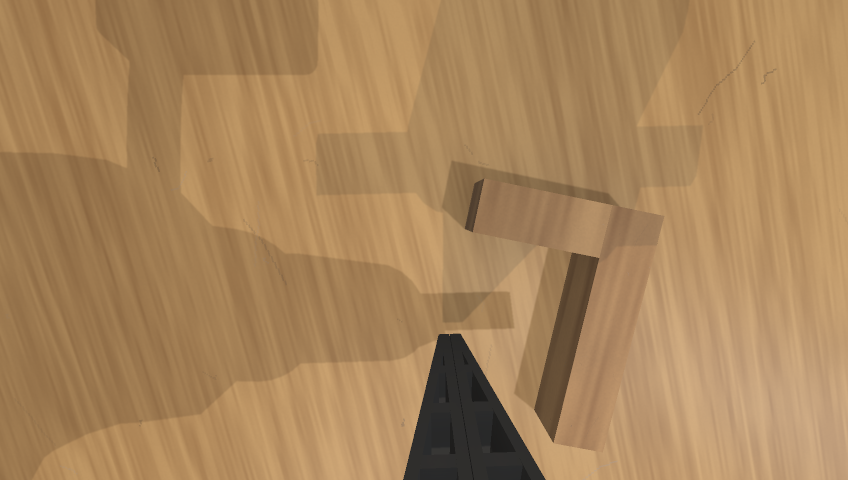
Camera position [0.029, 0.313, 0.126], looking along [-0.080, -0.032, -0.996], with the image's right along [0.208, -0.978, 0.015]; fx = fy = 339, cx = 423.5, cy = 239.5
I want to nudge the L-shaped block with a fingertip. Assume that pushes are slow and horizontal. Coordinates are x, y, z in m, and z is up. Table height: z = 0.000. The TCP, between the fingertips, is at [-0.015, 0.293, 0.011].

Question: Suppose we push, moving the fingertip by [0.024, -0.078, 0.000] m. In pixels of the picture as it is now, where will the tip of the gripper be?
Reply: [681, 323]

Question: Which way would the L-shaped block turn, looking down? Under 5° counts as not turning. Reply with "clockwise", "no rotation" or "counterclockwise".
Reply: counterclockwise

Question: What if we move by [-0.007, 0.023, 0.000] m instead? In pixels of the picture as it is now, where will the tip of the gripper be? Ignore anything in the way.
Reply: [380, 352]

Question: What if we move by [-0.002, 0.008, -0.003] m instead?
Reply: [424, 342]

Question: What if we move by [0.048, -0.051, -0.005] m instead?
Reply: [616, 241]

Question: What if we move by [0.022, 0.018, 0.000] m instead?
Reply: [411, 273]

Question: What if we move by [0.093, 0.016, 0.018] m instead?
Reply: [473, 33]

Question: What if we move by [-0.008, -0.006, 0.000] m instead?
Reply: [459, 370]

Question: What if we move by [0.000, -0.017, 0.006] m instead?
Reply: [500, 362]

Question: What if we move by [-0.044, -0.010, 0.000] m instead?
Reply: [449, 465]
